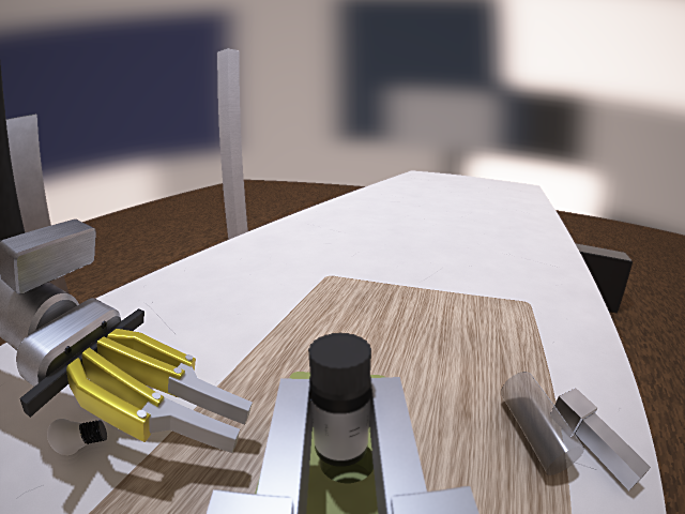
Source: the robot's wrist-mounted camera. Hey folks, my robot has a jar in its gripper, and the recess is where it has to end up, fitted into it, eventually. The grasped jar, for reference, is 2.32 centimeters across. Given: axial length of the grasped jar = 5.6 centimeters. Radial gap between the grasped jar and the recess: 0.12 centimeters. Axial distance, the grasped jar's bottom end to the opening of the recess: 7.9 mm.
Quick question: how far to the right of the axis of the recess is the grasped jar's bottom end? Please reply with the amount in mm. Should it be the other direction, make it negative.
-3
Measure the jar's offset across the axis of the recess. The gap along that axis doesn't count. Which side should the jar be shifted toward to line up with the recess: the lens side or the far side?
the lens side
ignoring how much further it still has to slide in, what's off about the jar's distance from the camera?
it's too far
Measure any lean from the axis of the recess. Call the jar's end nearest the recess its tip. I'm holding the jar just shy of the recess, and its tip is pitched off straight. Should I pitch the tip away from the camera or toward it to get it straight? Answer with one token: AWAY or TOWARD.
AWAY
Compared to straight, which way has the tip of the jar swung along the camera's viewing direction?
Toward the camera
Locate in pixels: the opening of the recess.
(347, 460)
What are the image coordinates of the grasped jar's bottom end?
(341, 448)
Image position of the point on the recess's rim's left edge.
(319, 460)
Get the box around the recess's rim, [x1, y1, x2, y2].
[319, 440, 375, 483]
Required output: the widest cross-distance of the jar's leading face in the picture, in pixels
43 px
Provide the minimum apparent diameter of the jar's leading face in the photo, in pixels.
32 px
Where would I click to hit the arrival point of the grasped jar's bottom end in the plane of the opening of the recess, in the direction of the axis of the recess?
(341, 458)
